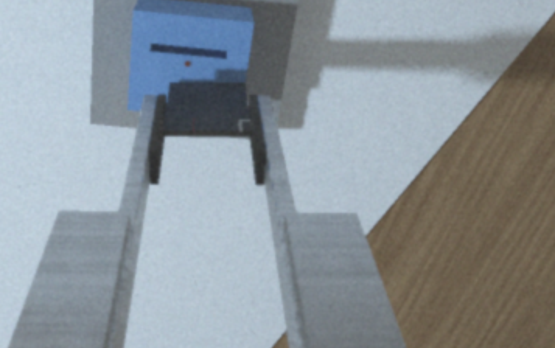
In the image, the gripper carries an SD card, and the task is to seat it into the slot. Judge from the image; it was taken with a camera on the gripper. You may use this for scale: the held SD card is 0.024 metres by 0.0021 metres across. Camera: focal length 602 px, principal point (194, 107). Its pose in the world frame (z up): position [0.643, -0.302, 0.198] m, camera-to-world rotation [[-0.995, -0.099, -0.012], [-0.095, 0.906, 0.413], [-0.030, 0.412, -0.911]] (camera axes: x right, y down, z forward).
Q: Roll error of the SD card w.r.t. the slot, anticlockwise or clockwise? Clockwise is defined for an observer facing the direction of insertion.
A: anticlockwise

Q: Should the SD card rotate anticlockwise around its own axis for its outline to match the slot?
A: no

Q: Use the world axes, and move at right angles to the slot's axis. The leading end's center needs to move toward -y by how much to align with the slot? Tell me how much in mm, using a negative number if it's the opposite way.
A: 9.9

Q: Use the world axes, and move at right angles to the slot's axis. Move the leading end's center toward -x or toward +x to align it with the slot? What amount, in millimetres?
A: 6.9 mm +x

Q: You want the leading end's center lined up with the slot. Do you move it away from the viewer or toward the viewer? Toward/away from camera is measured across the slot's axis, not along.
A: toward

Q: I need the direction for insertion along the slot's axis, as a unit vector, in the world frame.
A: [0.00, 0.00, -1.00]

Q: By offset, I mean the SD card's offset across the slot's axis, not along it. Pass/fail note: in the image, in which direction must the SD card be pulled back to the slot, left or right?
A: Left

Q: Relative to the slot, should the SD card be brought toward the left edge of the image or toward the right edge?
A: It should be brought toward the left edge.

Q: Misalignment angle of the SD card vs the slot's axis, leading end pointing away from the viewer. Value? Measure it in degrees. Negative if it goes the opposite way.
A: -2.0

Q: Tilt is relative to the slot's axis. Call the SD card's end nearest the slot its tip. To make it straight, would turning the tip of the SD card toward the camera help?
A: No

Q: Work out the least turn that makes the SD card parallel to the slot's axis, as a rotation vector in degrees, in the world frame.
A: [2, 1, 0]

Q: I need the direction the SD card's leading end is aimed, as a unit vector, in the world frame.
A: [0.01, -0.04, -1.00]
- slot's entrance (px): (188, 51)
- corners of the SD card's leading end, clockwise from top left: (169, 82), (245, 82), (245, 88), (169, 88)
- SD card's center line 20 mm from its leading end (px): (207, 113)
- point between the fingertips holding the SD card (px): (207, 109)
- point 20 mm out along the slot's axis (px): (186, 74)
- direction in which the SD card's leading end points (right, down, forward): [0.02, -0.45, 0.90]
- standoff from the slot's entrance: 2.5 mm
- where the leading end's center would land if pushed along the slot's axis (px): (207, 82)
